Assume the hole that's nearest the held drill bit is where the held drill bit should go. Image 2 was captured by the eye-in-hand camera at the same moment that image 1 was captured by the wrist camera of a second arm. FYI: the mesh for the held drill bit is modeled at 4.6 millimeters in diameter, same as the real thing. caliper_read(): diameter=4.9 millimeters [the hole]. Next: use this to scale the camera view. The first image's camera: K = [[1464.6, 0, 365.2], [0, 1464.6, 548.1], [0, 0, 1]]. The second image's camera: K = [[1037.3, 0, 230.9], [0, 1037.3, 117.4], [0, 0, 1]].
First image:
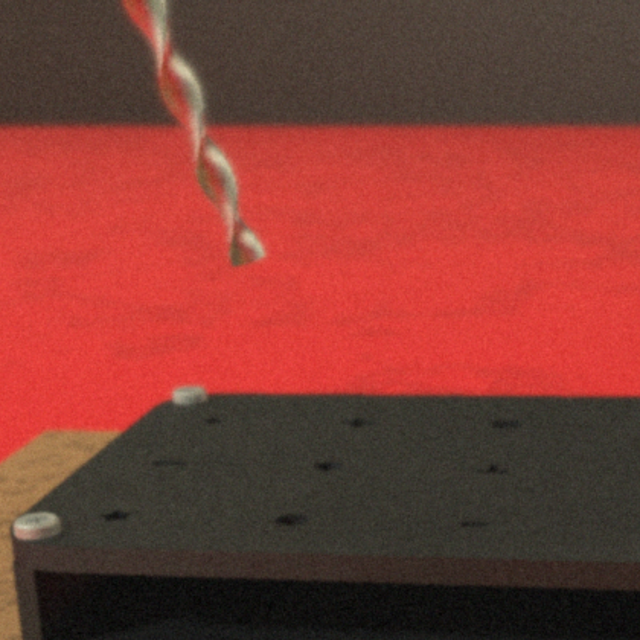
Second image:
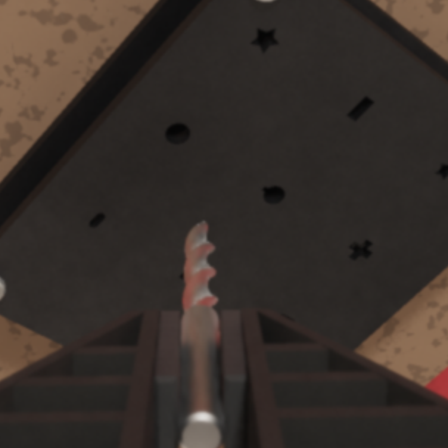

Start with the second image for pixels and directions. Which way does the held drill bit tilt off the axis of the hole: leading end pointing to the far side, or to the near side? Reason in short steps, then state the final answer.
If it were straight, the held drill bit would be seen about 39° from end-on
It's seen about 17° from end-on
Its rear end leans 39 - 17 = 22° to the near side, so its leading end points to the far side
Answer: Far side
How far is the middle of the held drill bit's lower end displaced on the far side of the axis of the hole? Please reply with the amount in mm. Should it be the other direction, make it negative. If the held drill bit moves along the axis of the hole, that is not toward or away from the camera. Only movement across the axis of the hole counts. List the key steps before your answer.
The second image: leading end at (199, 234), hole at (177, 133)
The first image: leading end at (248, 260), hole at (291, 519)
Let g be the gap along the axis, d the offset away from the second image's camera, and s the offset to the right in the second image
s ≈ 0.4 mm
In the second image it looks 16.8 mm out along the axis: 0.55 g + 0.83 d = 16.8
In the first image it looks 33.9 mm out along the axis: 0.95 g + 0.18 d + 0.26 s = 33.9
Solving: g = 36.3 mm, d = -3.8 mm
Answer: -3.8
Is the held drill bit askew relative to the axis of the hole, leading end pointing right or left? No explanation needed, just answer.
Right
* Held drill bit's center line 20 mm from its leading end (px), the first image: (191, 117)
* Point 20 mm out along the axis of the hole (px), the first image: (283, 379)
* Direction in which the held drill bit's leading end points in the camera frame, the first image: [0.30, 0.76, 0.58]
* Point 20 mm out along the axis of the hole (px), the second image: (189, 195)
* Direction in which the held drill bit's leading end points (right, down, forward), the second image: [-0.03, -0.18, 0.98]
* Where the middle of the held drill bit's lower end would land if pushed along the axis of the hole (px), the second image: (176, 115)
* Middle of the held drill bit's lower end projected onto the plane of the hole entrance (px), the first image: (265, 525)
